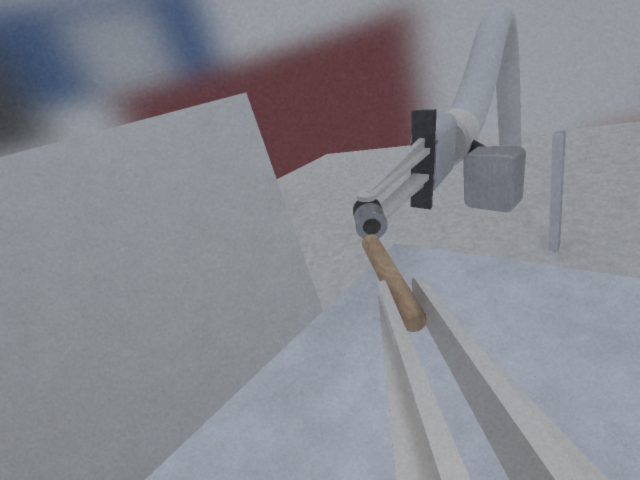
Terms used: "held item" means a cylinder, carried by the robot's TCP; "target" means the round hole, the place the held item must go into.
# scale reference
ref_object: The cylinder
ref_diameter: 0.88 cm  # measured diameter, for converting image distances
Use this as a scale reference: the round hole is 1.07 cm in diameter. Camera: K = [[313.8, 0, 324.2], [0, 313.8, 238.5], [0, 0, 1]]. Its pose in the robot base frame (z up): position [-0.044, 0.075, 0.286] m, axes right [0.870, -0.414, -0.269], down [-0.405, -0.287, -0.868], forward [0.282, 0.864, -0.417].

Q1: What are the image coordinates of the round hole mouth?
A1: (371, 226)
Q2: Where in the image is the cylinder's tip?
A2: (370, 241)
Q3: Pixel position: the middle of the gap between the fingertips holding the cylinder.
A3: (398, 288)
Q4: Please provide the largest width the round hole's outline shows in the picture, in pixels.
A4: 18
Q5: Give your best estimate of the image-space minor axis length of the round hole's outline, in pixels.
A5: 16
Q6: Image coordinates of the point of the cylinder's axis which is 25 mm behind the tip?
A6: (386, 270)
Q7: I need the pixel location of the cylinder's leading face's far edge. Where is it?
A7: (371, 247)
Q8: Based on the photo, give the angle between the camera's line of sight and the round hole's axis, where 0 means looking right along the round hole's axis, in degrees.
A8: 28
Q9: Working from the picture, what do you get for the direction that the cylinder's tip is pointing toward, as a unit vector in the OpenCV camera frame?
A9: [-0.15, -0.49, 0.86]
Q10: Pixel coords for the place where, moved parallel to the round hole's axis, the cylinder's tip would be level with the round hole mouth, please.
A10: (363, 216)
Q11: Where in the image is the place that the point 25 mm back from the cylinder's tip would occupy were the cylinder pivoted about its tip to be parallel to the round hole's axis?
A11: (377, 271)
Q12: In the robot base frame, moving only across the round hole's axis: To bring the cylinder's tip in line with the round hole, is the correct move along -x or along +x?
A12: +x
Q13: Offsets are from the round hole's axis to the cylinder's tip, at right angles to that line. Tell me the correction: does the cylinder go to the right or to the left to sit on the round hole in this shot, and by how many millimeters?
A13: To the right, 3 millimeters
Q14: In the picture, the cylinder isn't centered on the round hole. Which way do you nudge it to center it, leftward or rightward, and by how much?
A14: Rightward, 3 mm
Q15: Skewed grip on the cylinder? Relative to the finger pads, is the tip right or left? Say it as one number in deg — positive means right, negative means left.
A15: -9
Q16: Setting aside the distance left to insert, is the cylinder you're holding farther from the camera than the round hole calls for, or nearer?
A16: Nearer
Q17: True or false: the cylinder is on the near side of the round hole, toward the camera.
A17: True
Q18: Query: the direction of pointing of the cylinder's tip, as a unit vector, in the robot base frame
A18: [0.31, 0.95, 0.10]
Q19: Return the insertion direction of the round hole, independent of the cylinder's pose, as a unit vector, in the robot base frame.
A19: [0.45, 0.89, 0.06]
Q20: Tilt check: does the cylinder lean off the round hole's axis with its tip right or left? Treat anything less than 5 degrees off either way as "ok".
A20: Left
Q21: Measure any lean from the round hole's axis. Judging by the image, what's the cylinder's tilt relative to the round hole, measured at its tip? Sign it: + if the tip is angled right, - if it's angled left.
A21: -9°
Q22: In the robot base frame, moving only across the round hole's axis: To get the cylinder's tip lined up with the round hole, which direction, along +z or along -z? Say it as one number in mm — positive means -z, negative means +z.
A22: 8
